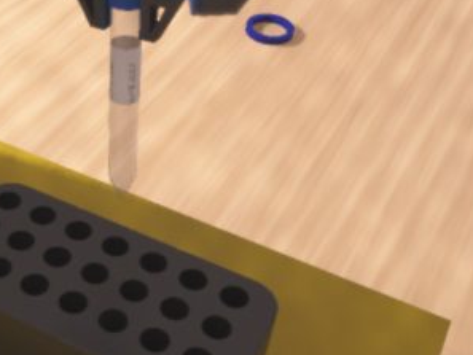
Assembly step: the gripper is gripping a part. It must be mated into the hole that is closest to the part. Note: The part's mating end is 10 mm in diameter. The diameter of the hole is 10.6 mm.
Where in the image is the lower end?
(121, 195)
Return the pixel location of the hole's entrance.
(115, 246)
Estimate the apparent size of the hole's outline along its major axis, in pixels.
28 px
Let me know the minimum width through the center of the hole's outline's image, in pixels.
20 px
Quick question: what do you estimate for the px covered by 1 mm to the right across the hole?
2.7
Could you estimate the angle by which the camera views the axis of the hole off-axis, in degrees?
44°
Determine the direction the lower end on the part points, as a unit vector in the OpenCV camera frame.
[0.01, 0.82, 0.57]
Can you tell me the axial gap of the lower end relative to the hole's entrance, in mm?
24.9 mm
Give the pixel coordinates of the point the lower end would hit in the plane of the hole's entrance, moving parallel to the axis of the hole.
(117, 243)
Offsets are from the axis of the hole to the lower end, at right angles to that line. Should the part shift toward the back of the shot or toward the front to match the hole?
Toward the front
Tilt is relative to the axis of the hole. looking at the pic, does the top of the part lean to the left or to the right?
left
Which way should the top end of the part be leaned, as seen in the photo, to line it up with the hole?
Right
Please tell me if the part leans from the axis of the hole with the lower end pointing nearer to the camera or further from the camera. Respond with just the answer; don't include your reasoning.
nearer
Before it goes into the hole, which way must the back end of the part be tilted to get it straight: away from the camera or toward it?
The back end must be tilted 6° toward the camera.
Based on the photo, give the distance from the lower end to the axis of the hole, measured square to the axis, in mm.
1.7 mm
